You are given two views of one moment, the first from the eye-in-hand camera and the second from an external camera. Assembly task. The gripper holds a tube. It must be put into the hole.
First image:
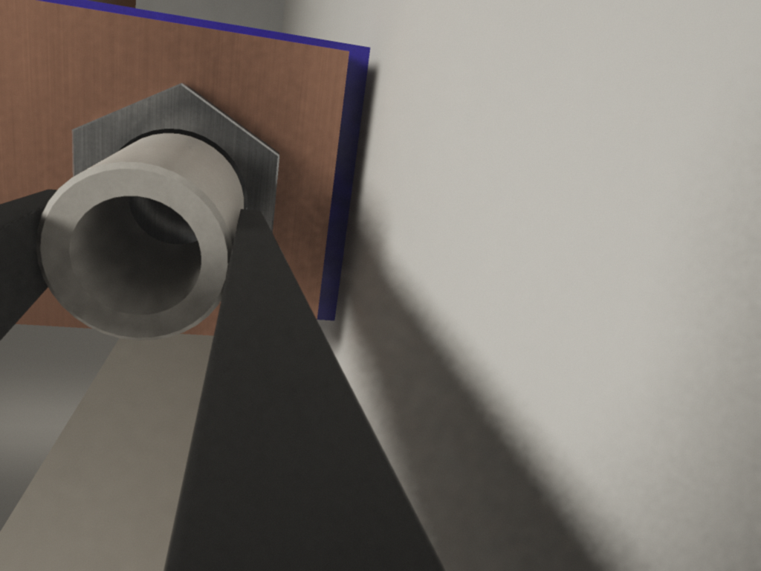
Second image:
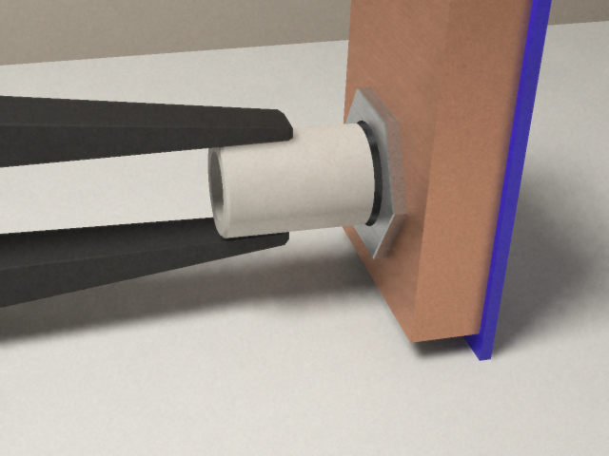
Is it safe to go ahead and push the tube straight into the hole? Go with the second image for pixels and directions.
Yes. It's lined up and straight, so slide it straight in.
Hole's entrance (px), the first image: (177, 199)
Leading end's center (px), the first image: (175, 201)
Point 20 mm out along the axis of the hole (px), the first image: (164, 218)
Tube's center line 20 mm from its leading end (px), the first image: (162, 220)
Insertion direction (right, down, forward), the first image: [-0.17, -0.34, 0.92]
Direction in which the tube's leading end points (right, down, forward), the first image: [-0.17, -0.34, 0.93]
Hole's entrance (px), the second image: (364, 173)
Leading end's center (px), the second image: (357, 174)
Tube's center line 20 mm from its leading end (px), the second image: (298, 179)
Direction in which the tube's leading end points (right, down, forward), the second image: [0.96, -0.09, 0.25]
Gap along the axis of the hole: 2 mm
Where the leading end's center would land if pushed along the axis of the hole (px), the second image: (364, 173)
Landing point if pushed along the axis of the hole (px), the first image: (176, 199)
